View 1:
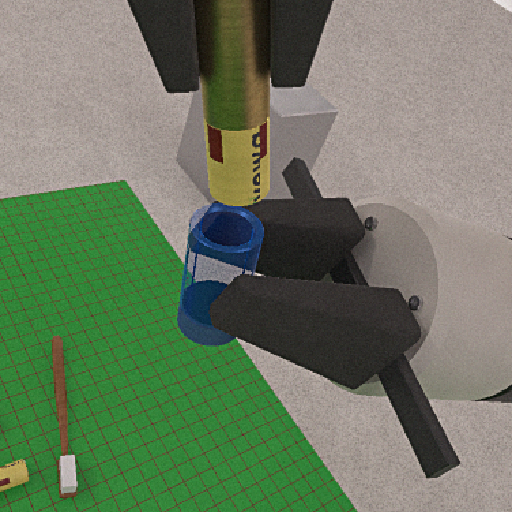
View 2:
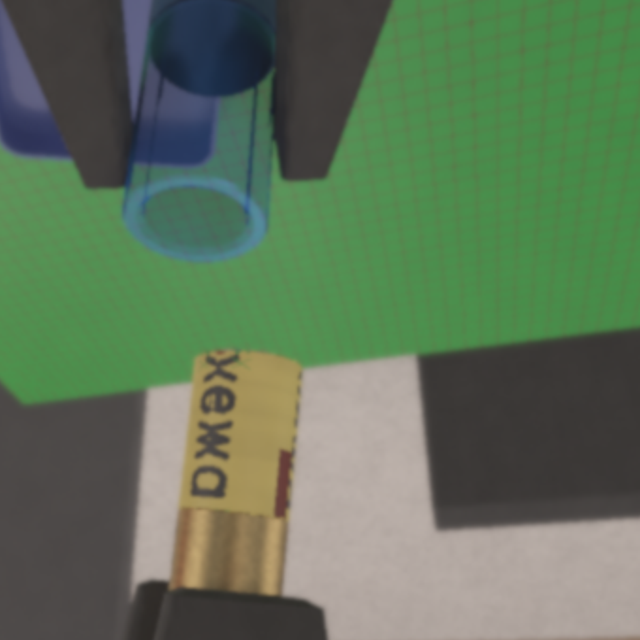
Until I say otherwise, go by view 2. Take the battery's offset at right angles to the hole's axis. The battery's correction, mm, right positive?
-9 mm
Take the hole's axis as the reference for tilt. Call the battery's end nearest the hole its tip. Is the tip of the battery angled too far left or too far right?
Too far right
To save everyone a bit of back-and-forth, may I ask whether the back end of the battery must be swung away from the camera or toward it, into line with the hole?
Toward
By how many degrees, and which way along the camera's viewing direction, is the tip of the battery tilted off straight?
11° toward the camera
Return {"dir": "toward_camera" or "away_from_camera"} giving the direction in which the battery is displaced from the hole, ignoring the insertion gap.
{"dir": "away_from_camera"}
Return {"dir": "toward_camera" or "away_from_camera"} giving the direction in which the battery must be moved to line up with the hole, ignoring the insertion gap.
{"dir": "toward_camera"}
